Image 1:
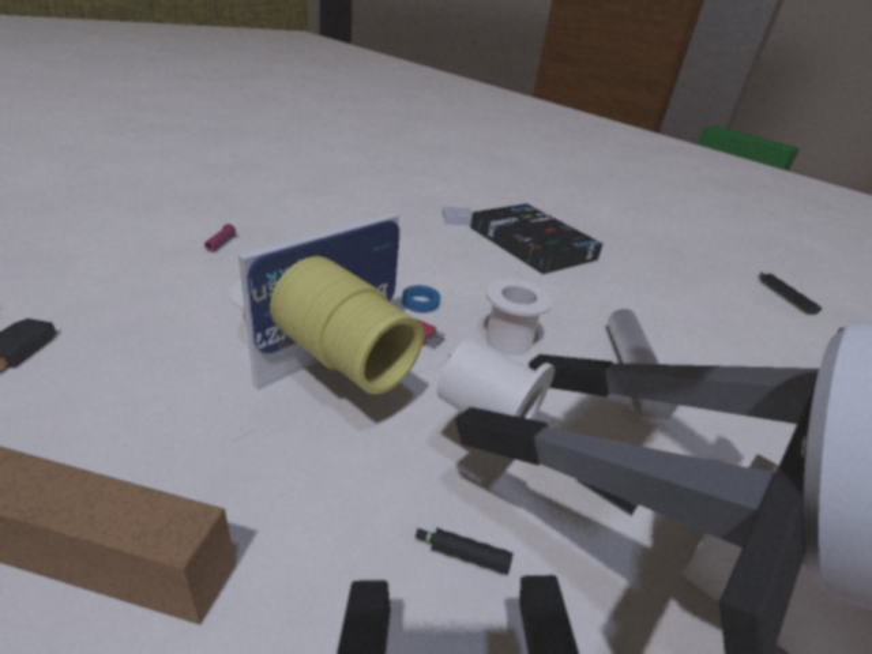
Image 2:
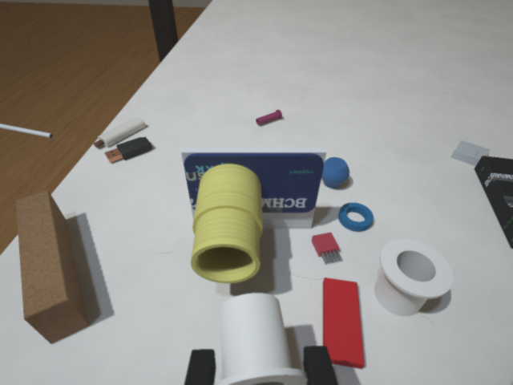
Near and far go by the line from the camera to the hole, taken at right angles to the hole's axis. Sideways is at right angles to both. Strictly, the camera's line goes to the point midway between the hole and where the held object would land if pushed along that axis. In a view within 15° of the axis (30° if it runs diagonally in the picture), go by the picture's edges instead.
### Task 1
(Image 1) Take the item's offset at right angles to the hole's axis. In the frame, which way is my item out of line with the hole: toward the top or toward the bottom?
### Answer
top
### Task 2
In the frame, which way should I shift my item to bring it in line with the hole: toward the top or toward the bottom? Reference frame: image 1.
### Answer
bottom
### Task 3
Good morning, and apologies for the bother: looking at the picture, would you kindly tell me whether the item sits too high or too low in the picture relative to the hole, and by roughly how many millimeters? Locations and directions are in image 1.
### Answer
Too high, by 10.1 mm
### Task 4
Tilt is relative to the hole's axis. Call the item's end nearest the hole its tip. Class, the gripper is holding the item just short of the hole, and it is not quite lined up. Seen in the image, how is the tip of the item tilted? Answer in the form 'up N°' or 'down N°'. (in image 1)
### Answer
down 3°
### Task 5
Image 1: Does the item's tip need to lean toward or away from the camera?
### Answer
It needs to lean away from the camera.
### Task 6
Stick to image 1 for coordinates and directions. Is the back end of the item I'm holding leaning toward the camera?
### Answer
No.
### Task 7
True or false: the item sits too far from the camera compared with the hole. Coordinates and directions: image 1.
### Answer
True
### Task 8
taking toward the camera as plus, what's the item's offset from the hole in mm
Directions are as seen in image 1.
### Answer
-6.6 mm
